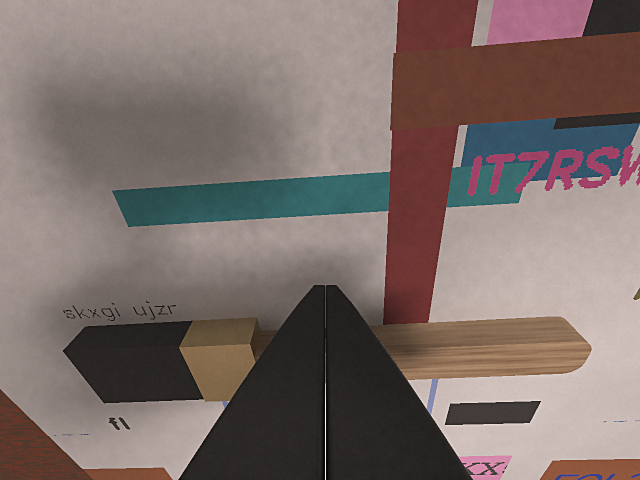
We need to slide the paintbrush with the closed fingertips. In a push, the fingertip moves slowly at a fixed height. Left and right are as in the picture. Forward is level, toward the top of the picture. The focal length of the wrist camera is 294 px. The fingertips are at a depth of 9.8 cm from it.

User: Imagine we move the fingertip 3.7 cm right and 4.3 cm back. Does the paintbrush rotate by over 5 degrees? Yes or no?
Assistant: Yes

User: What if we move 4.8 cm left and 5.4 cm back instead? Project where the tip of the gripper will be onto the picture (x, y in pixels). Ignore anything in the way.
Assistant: [212, 388]

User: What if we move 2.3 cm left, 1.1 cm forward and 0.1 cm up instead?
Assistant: [253, 267]

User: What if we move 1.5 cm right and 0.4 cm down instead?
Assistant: [369, 285]

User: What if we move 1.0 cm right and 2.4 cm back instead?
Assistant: [350, 342]
